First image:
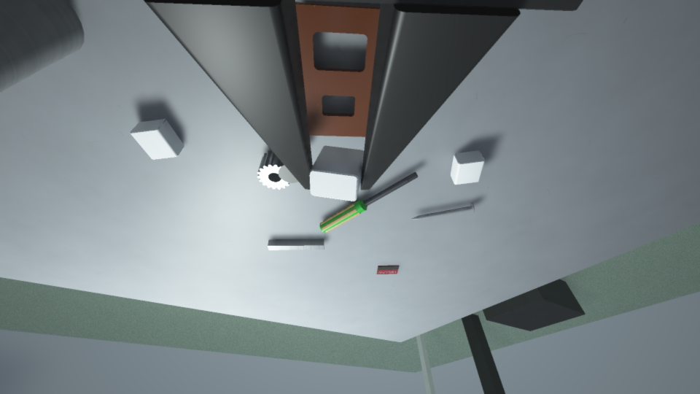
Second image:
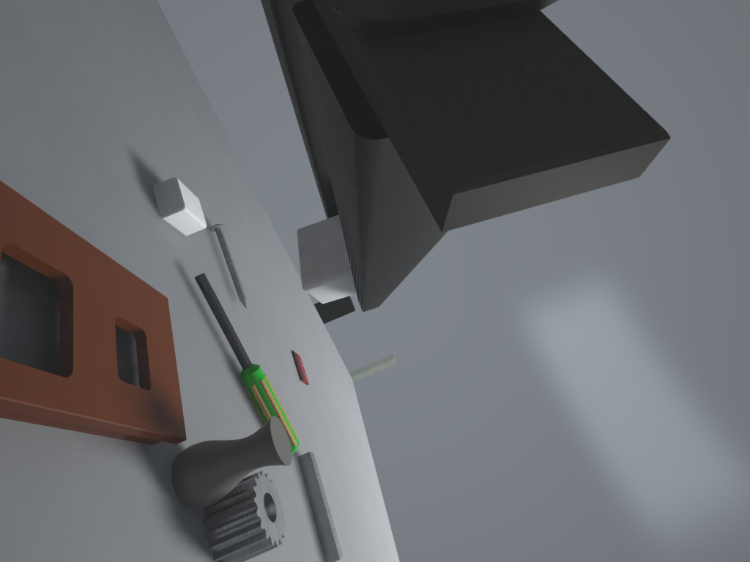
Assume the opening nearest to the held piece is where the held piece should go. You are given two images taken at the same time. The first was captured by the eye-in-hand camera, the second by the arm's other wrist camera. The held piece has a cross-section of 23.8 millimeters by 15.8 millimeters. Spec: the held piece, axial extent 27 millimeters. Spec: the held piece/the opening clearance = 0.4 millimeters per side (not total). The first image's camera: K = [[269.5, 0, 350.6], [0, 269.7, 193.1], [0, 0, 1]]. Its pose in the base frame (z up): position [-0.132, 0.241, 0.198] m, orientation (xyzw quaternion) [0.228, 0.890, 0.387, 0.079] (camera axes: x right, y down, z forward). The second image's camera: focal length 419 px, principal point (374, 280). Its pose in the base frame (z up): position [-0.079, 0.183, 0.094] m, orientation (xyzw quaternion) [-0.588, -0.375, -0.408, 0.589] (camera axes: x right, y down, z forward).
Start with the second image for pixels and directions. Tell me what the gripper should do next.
Swing the held piece's tail end 4° up in the image and 15° away from the camera, pivoting on its leading end. Move the held piece 4.1 mm down in the image and 2.0 mm away from the camera. Then slide it straight in.
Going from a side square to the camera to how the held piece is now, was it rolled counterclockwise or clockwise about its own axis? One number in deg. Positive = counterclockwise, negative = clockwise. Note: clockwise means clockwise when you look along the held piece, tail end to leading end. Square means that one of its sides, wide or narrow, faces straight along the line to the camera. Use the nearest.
-32
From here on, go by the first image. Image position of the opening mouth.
(338, 106)
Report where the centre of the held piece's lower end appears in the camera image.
(343, 159)
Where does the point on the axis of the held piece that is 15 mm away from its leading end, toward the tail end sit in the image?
(338, 173)
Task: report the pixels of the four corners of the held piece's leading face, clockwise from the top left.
(323, 145), (363, 150), (362, 173), (324, 168)
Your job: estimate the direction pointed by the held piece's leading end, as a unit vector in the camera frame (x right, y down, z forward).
[0.16, -0.58, 0.80]
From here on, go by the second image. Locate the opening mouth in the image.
(133, 353)
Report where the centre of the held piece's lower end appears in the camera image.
(309, 267)
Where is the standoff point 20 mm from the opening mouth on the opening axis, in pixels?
(187, 330)
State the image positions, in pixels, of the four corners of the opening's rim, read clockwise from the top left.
(114, 314), (145, 331), (151, 391), (118, 379)
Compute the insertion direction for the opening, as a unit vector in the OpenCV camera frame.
[-0.92, 0.39, -0.03]
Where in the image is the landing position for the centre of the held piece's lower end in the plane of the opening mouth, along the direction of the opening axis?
(125, 343)
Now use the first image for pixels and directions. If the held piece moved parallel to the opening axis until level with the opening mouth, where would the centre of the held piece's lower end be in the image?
(341, 101)
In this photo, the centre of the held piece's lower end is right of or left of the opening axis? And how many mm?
2.5 mm right
